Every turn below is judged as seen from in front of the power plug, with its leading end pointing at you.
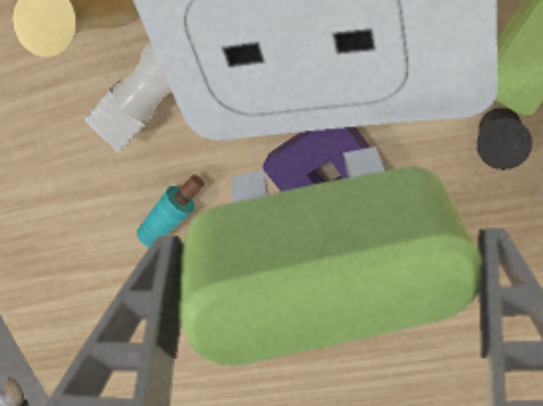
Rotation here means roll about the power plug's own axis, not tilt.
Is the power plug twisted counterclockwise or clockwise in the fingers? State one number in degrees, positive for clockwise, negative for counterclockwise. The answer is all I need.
+2.4
